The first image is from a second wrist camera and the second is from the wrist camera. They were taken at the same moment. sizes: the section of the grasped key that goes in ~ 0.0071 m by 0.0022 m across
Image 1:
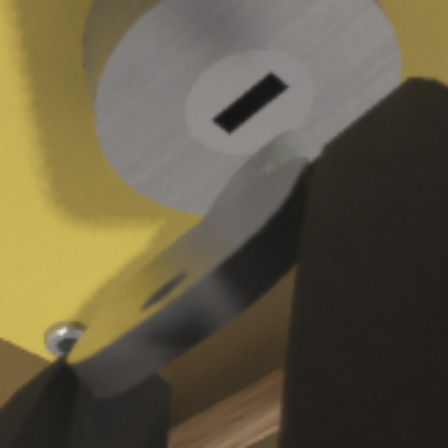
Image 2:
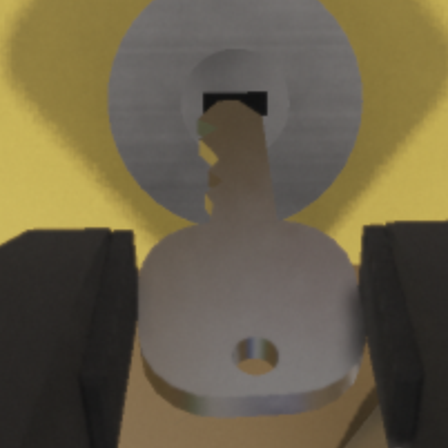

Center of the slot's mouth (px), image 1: (249, 103)
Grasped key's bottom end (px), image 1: (276, 150)
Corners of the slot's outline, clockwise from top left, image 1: (210, 119), (271, 71), (289, 86), (229, 134)
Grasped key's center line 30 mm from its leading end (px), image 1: (198, 278)
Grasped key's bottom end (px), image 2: (228, 108)
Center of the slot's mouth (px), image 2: (235, 104)
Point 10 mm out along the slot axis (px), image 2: (237, 110)
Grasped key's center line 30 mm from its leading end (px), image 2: (250, 318)
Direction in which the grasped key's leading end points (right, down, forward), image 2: [-0.07, -0.76, 0.64]
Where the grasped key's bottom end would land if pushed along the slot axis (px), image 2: (226, 104)
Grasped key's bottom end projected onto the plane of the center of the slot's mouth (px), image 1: (258, 97)
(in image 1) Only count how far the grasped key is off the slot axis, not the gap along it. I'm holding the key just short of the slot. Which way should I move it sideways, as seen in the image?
Left.
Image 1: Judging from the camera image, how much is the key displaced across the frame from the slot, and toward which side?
1 mm toward the right
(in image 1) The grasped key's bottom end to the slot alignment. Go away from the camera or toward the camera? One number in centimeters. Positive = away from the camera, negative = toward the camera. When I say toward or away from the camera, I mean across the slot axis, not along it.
0.0
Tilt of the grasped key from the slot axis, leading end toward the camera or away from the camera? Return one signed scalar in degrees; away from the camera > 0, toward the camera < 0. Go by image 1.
31
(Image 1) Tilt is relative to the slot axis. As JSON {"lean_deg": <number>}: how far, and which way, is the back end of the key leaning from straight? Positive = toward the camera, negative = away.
{"lean_deg": 31}
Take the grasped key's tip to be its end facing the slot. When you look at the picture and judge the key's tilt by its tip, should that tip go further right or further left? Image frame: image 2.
The tip should go further right.
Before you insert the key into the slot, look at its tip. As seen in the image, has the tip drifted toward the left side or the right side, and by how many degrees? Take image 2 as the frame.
The left side, 3 degrees
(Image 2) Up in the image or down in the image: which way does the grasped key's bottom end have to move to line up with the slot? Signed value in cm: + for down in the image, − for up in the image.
0.0
